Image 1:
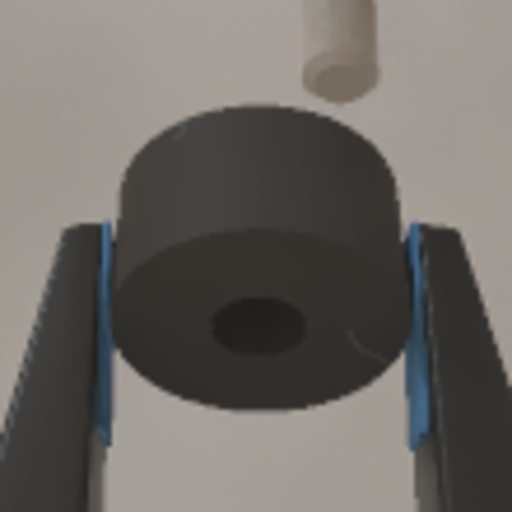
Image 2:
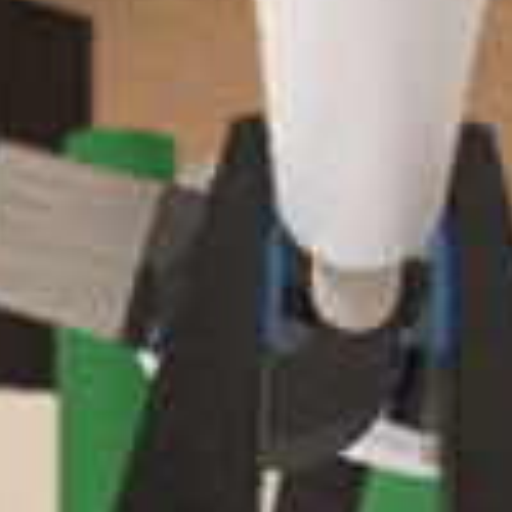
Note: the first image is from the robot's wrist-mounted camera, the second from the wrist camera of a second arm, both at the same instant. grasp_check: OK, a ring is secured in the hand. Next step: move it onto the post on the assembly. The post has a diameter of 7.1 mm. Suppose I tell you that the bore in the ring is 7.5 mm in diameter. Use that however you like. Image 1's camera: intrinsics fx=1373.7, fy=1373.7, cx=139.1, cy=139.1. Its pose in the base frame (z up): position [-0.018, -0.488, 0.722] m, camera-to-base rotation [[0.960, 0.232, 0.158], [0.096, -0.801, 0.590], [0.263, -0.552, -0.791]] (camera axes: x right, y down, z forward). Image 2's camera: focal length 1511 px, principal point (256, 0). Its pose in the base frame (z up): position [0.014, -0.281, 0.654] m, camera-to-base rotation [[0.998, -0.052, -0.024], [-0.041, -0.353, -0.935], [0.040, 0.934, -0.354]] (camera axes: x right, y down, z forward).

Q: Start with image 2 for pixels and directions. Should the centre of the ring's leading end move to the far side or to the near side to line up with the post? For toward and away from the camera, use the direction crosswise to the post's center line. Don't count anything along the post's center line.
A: near side
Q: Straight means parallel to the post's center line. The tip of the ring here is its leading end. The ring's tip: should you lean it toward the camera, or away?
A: toward
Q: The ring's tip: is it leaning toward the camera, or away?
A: away
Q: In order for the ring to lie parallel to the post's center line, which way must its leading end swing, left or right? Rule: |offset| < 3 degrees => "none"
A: none
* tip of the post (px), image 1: (341, 84)
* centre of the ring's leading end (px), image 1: (257, 202)
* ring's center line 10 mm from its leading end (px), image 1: (259, 296)
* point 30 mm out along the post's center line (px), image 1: (352, 368)
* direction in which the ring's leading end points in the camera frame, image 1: [0.05, -0.71, 0.70]
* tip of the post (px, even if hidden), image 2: (355, 292)
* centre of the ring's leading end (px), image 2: (277, 314)
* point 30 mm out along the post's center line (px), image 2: (351, 372)
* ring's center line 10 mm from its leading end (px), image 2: (281, 345)
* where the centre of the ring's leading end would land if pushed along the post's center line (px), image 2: (271, 271)
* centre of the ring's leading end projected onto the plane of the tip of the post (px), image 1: (259, 81)
